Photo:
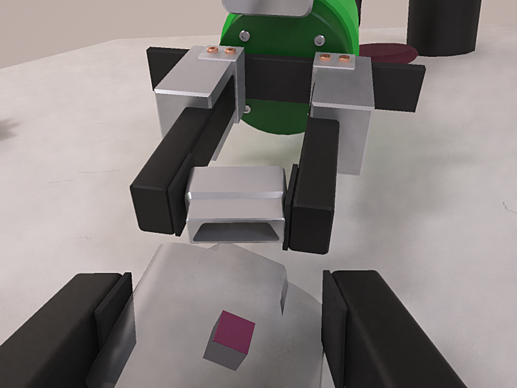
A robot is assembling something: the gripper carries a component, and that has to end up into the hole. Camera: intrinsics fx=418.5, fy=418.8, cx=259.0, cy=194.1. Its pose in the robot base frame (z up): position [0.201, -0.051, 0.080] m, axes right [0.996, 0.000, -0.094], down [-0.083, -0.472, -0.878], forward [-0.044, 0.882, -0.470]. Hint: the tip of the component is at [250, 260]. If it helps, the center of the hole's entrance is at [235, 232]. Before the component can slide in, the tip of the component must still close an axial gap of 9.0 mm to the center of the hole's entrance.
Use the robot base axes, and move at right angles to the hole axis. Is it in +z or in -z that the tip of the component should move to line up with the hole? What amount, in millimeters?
+z, 2 mm
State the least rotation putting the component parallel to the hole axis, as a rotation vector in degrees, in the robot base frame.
[2, -2, 12]
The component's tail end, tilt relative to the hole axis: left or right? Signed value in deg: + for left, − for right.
13
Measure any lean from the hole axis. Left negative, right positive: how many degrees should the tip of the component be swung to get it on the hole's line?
-13°
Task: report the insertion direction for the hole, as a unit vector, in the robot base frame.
[0.00, 0.98, 0.17]
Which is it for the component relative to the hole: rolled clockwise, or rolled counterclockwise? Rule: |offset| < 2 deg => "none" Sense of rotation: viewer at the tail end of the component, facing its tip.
clockwise
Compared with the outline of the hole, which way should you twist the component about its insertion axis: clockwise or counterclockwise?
Twist it counterclockwise.
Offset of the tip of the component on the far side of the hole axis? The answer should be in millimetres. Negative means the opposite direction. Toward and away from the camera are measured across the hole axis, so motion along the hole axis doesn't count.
1
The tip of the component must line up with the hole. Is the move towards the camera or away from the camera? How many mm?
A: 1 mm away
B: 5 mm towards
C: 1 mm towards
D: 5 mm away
C
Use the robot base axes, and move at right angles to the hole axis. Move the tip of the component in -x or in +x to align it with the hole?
-x
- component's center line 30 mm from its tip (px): [218, 366]
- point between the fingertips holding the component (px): [228, 306]
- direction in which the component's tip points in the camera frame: [0.20, -0.60, 0.77]
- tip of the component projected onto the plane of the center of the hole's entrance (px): [250, 236]
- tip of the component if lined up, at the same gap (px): [234, 256]
